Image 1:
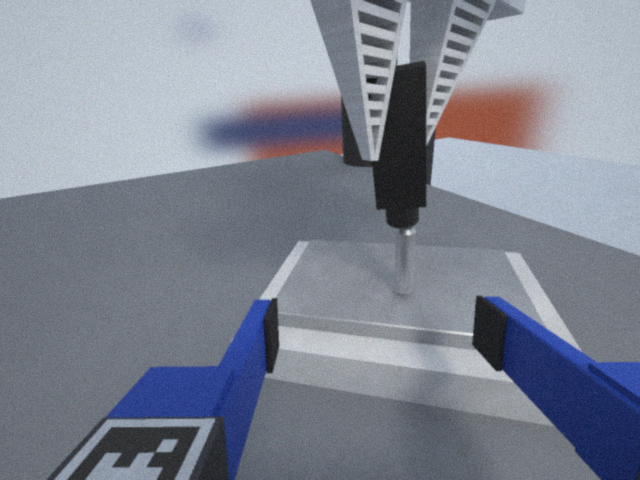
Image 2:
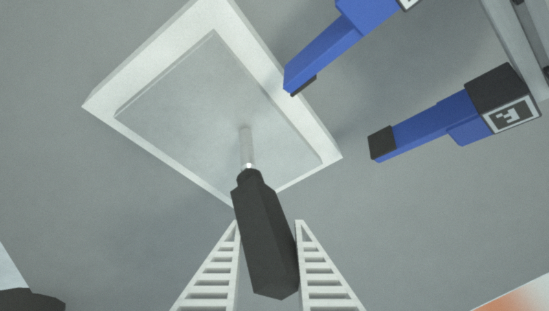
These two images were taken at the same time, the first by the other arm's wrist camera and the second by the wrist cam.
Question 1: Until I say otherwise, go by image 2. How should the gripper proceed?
Tilt the held part's back end 9 degrees left, pivoting on its leading end. Shift the held part 2.0 mm towards the camera. Then guide it straight on.
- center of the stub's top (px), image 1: [406, 227]
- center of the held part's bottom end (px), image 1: [402, 220]
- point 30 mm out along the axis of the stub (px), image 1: [410, 153]
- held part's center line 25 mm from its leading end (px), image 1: [399, 162]
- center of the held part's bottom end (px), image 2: [249, 177]
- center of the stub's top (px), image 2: [248, 171]
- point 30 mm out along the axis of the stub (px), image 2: [252, 221]
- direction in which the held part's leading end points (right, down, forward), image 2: [-0.28, -0.65, 0.70]
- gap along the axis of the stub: 2.6 mm
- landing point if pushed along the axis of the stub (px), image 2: [248, 173]
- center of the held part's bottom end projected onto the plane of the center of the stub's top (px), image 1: [402, 226]
